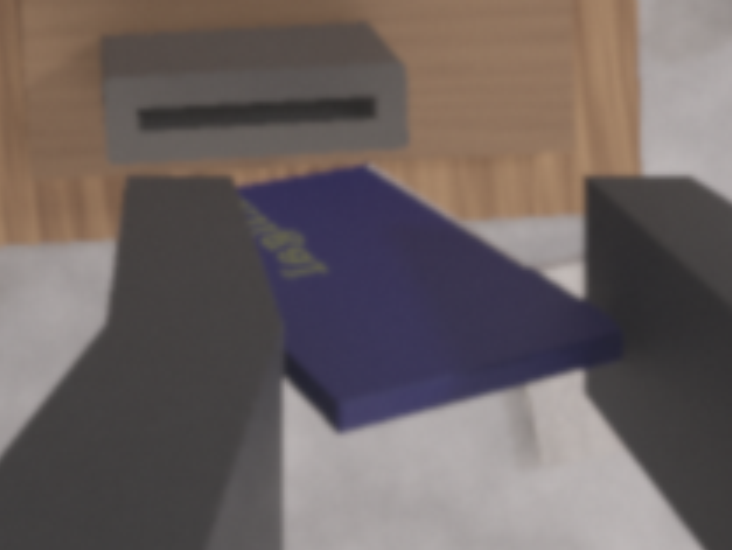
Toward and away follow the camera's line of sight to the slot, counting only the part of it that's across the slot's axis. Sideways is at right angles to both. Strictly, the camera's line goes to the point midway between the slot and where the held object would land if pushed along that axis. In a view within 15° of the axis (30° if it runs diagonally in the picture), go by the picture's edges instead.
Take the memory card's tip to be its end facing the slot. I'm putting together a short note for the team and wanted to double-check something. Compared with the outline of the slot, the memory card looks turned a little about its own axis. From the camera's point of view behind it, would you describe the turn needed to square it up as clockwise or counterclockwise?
Counterclockwise

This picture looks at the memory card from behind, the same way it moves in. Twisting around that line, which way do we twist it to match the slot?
Counterclockwise.

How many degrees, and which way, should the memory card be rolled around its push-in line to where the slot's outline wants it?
2.7° counterclockwise.

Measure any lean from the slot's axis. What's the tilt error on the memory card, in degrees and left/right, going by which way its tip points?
19.0° left

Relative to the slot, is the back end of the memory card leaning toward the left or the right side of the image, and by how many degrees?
Toward the right side, 19.0 degrees

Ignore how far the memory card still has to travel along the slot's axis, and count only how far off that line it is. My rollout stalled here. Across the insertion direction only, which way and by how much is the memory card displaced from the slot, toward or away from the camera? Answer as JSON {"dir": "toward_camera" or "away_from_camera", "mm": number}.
{"dir": "away_from_camera", "mm": 2.0}

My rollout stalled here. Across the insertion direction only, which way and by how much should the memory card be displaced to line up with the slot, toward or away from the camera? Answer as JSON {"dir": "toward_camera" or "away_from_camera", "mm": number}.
{"dir": "toward_camera", "mm": 2.0}

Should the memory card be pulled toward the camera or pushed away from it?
pulled

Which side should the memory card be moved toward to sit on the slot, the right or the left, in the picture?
right

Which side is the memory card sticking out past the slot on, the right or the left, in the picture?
left

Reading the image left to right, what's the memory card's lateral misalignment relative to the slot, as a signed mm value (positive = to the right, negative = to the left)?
-2.8 mm
